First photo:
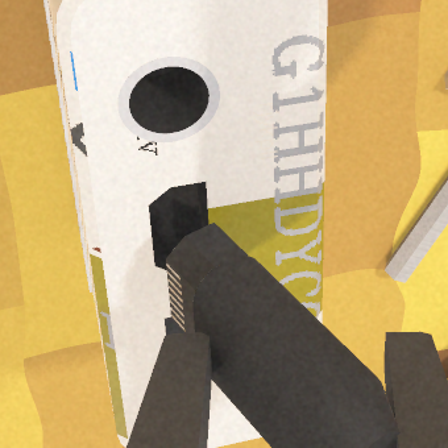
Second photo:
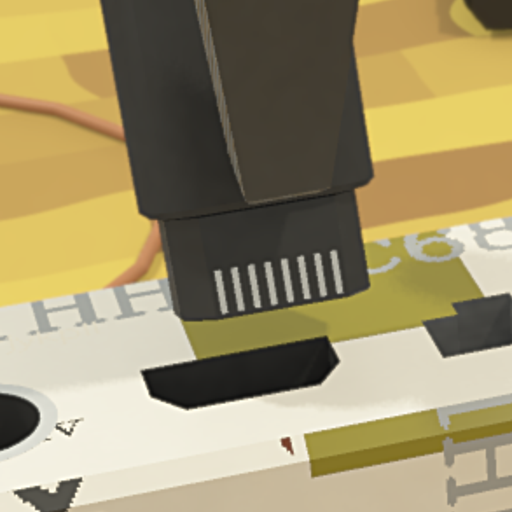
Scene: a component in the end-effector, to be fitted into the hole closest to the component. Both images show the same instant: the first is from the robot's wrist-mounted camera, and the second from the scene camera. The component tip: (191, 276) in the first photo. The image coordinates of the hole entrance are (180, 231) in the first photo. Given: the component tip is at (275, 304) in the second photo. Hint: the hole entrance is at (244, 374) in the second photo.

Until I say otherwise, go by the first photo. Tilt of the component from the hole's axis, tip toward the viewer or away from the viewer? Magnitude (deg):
toward, 3 degrees

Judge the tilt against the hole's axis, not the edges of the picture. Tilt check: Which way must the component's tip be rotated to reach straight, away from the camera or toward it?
The tip must be rotated 3° away from the camera.

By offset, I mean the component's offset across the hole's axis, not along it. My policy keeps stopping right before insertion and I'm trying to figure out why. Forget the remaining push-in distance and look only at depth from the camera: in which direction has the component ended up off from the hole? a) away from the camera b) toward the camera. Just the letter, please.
a

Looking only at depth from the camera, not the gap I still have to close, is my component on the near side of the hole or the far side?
It's on the far side.
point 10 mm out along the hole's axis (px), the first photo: (193, 279)
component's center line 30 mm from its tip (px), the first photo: (323, 414)
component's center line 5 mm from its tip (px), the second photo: (265, 245)
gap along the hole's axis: 0.6 cm
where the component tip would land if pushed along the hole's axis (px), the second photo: (282, 365)
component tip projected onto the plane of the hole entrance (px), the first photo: (184, 248)
